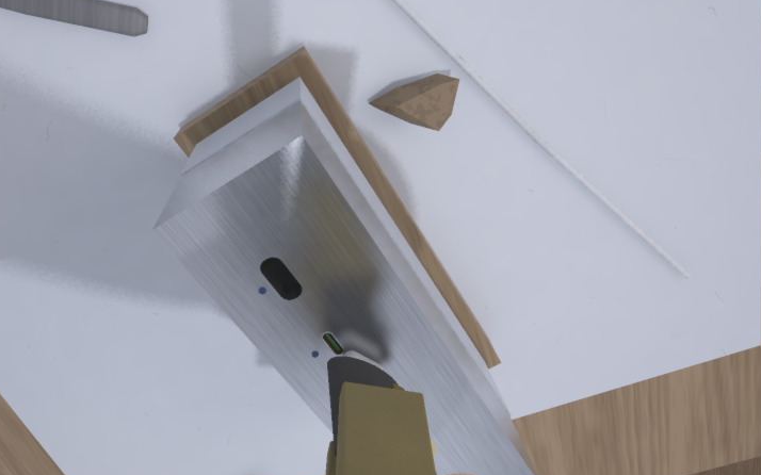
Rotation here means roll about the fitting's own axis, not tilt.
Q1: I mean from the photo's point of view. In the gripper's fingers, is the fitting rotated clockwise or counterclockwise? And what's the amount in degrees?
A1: 27° clockwise
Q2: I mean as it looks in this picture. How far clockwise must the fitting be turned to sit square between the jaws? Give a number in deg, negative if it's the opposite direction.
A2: -27
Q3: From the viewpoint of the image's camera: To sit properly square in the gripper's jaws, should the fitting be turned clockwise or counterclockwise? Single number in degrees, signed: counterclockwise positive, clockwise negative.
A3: 27
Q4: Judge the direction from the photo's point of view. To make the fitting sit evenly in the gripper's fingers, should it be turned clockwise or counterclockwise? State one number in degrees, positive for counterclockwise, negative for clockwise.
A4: 27
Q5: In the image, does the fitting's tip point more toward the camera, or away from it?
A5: away
